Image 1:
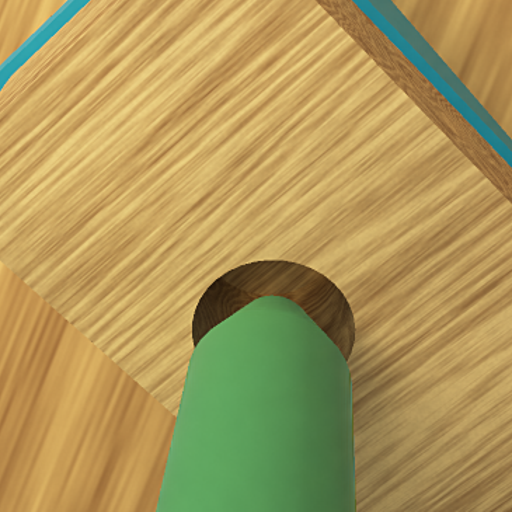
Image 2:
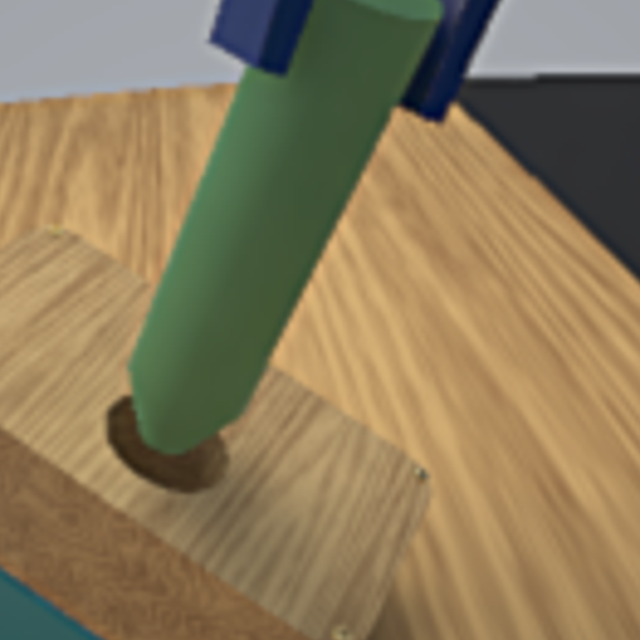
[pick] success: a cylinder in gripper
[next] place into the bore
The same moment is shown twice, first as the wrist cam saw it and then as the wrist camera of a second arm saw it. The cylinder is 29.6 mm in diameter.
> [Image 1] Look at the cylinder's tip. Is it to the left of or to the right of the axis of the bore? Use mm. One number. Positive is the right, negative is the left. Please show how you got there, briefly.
Leading end at (274, 326), bore at (273, 332)
Gap along the axis ≈ 0.7 mm
Pushed straight in, it lands at (274, 324)
Its miss has a component of 1.3 px to the right
Scale that way ≈ 5.07 px/mm
Offset = 1.3 / 5.07 = 0.3 mm
Answer: 0.3
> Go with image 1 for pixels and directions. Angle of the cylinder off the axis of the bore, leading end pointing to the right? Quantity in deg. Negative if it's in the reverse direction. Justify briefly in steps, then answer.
Leading end at (274, 326)
30 mm back along its center line: (264, 431)
If it were straight, that would be at (279, 434)
The difference has a component of 14.8 px to the left
At about 6.0 px/mm, that's 14.8 / 6.0 = 2.5 mm
Its tail end leans asin(2.5 / 30) = 5° that way, so its leading end points to the right
Answer: 5
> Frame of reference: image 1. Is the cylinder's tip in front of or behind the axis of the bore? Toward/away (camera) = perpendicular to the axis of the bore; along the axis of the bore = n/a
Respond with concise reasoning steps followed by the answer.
Image 1: leading end at (274, 326), bore at (273, 332)
Image 2: leading end at (166, 433), bore at (167, 440)
Let g be the gap along the axis, d the offset away from image 1's camera, and s the offset to the right in image 1
s ≈ 0.3 mm
In image 1 it looks -1.1 mm out along the axis: 0.57 g + 0.82 d = -1.1
In image 2 it looks 1.6 mm out along the axis: 0.76 g - 0.49 d + 0.43 s = 1.6
Solving: g = 0.7 mm, d = -1.9 mm
Answer: In front
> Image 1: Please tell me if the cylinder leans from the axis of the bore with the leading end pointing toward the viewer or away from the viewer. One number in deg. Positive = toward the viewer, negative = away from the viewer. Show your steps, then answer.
If it were straight, the cylinder would be seen about 35° from end-on
It's seen about 34° from end-on
Its tail end leans 35 - 34 = 1° toward the viewer, so its leading end points away from the viewer
Answer: -1
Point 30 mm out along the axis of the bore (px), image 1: (277, 440)
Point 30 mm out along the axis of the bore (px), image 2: (217, 352)
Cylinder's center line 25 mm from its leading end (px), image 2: (199, 358)
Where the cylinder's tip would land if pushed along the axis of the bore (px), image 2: (165, 435)
